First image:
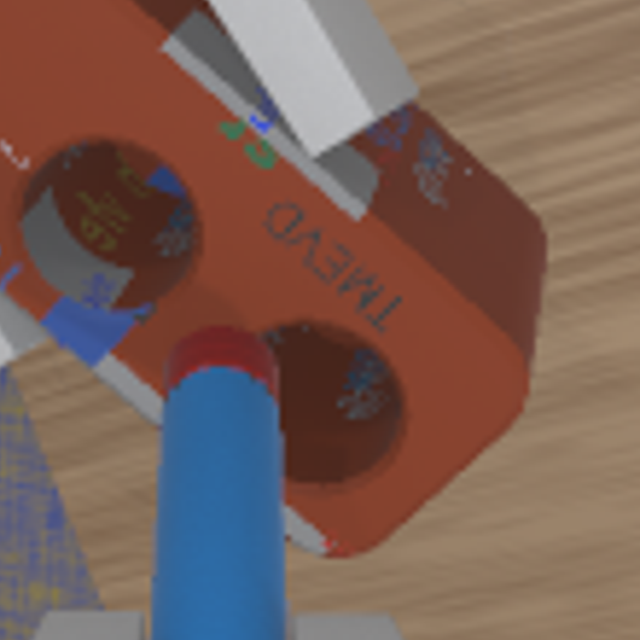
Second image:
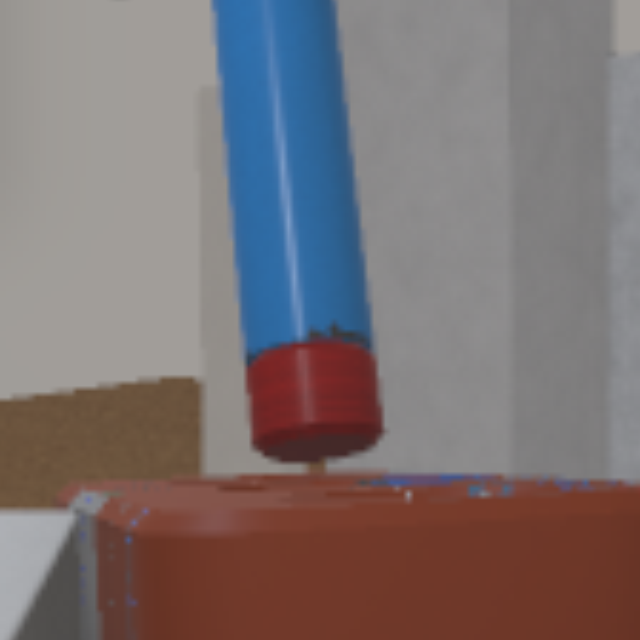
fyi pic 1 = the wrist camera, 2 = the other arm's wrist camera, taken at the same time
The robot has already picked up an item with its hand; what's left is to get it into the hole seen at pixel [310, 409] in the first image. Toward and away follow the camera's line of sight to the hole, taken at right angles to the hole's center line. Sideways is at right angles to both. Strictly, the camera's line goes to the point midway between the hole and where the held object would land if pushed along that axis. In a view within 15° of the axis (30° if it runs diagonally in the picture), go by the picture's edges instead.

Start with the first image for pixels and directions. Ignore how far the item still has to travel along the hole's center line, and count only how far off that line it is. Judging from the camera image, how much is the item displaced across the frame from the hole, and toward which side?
11.5 mm toward the left
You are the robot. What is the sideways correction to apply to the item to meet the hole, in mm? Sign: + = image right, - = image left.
+11.5 mm
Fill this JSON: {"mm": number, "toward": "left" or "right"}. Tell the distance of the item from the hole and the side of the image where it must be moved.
{"mm": 11.5, "toward": "right"}
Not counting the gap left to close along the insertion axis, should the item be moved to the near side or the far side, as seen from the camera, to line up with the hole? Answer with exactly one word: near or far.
far
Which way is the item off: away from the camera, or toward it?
toward
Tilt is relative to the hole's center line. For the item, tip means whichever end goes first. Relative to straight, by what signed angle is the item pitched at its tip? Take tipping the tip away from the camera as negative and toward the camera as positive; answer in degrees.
+4.3°
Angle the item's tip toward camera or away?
away
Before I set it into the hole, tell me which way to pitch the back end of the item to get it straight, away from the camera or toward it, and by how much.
Toward the camera by 4.3°
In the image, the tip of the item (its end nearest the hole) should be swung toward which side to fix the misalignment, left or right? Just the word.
right
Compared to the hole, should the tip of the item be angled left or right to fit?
Right.
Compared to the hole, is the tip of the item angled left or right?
Left.
